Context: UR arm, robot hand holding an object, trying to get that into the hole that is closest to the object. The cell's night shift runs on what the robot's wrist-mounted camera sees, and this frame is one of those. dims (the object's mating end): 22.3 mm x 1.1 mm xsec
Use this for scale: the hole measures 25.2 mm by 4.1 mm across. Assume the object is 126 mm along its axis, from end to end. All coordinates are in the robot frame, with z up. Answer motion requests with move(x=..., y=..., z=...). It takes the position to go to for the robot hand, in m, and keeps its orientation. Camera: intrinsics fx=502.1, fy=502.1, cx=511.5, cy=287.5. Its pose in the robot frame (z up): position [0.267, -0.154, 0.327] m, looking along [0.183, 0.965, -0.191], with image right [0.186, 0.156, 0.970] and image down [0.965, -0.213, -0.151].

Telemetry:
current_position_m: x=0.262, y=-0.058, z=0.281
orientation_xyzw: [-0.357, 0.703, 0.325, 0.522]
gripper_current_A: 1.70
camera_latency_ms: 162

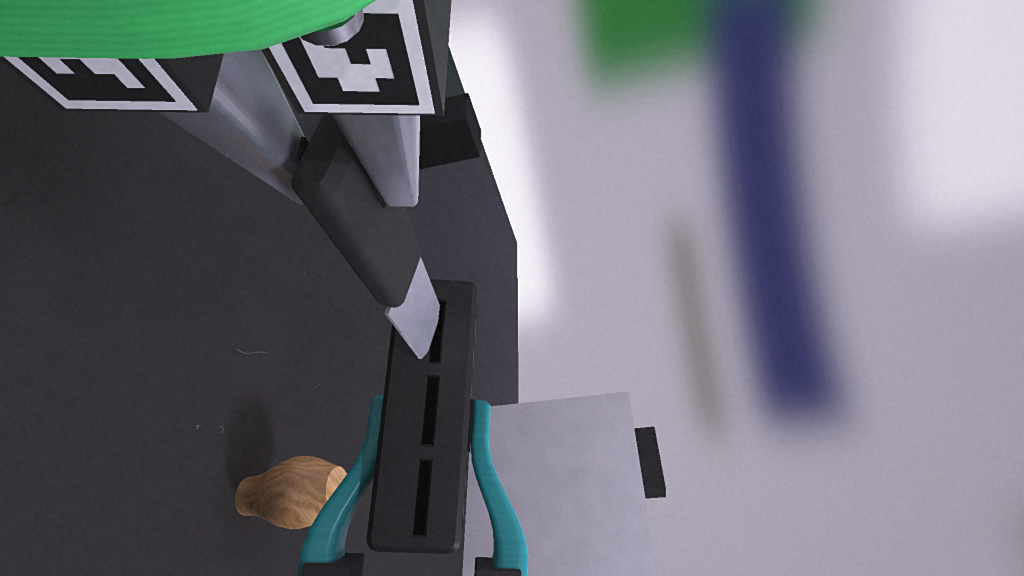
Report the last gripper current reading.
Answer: 1.70 A

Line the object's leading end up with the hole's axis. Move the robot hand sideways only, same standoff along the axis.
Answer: move(x=0.260, y=-0.056, z=0.283)
